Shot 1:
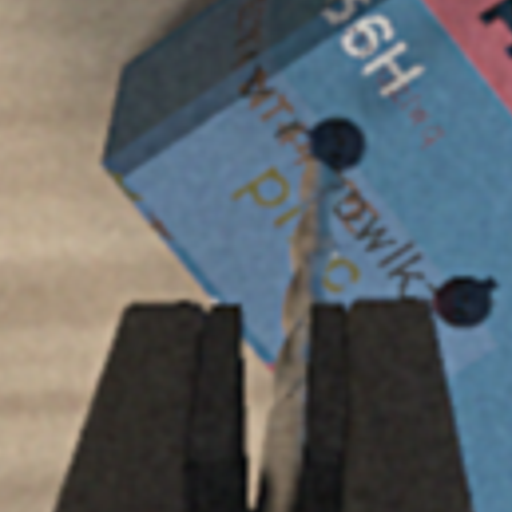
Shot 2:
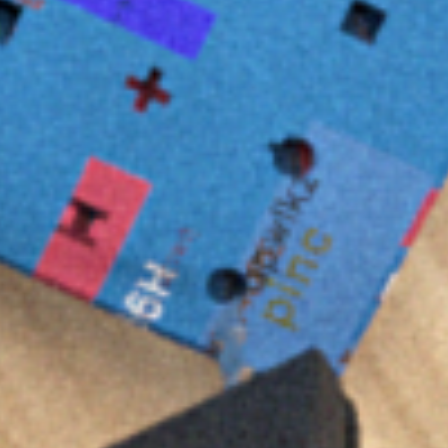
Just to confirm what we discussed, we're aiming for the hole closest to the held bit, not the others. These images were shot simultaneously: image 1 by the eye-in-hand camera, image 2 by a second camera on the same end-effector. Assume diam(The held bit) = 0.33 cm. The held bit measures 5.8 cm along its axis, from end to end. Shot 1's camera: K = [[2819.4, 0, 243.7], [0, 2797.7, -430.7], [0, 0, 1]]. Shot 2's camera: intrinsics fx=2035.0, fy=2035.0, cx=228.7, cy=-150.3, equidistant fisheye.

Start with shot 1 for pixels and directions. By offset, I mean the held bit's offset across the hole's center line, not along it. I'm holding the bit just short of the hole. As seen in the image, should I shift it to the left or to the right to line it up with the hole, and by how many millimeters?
To the right, 0.7 mm
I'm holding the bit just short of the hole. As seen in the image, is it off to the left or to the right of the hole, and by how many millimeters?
To the left, 0.7 mm
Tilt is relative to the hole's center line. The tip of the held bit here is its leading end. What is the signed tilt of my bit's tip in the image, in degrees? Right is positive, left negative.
2°
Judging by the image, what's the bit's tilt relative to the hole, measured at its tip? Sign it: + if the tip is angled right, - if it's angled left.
2°
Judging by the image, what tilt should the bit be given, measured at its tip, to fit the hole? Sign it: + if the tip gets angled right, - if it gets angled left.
-2°
